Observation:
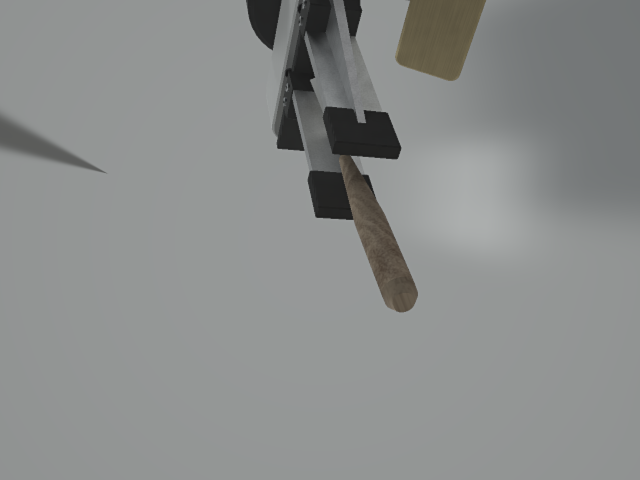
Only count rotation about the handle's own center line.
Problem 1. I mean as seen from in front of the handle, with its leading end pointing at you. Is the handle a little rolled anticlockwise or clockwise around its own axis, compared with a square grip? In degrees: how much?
anticlockwise, 30°
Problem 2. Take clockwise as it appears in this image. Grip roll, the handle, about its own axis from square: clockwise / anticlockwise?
anticlockwise
